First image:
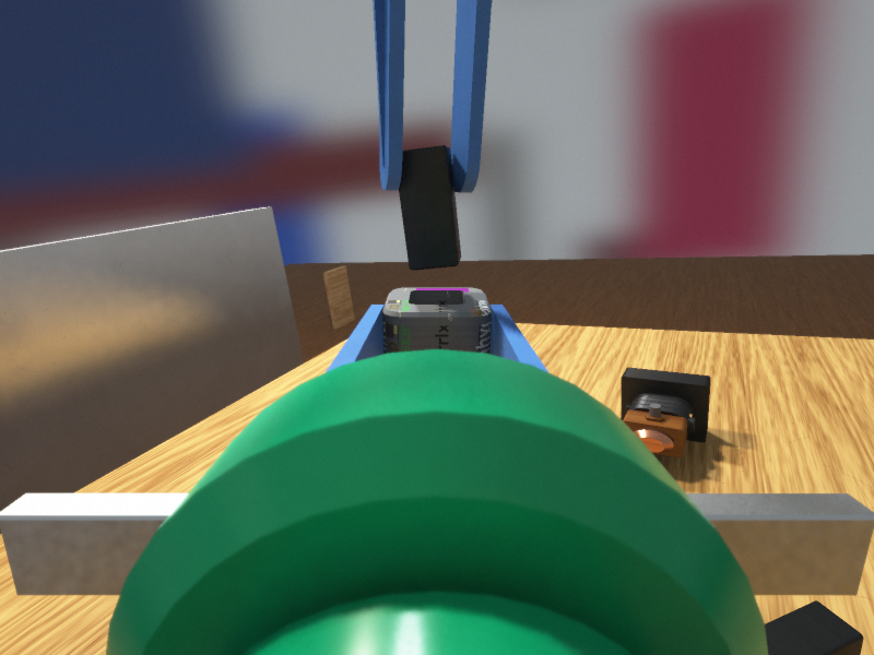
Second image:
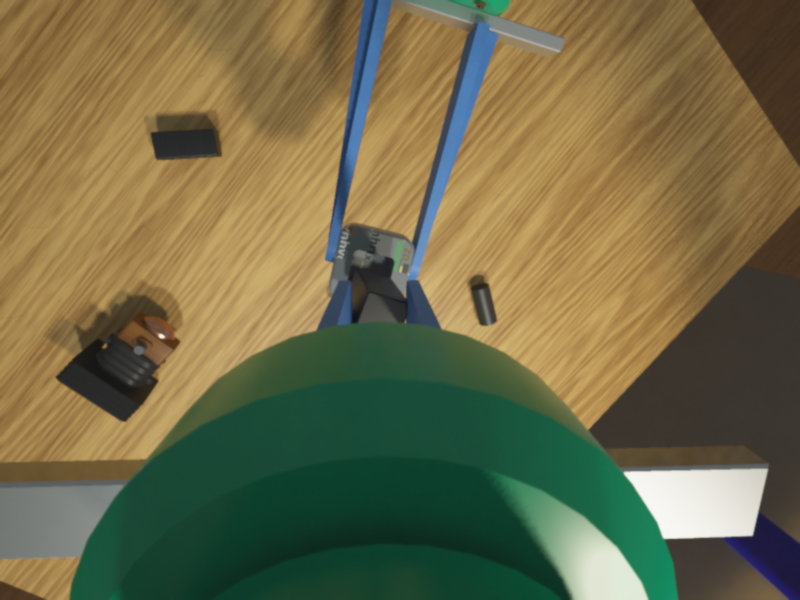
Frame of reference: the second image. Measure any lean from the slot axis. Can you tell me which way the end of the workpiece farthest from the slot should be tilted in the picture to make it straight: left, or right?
Left

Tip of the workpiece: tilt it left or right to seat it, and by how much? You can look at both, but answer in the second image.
Right by 6°

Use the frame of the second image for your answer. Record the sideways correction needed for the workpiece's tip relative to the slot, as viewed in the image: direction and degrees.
Right, 6°

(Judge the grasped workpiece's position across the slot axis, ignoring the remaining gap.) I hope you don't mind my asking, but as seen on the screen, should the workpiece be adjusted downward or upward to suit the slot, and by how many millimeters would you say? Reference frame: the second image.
Upward, 6.0 mm

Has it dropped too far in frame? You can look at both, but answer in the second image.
Yes

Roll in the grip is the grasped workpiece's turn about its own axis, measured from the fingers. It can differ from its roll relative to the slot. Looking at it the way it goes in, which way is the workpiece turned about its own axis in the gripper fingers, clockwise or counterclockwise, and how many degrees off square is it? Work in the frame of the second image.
20° clockwise

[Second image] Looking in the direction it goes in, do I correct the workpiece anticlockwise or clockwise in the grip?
anticlockwise

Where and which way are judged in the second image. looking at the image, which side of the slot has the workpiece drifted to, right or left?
left

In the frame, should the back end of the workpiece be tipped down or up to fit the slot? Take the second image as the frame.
up

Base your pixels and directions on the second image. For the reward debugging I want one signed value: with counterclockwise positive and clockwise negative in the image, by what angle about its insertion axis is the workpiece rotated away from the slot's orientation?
-6°

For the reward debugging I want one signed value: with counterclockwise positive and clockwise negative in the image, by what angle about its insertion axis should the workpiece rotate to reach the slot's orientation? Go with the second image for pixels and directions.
6°
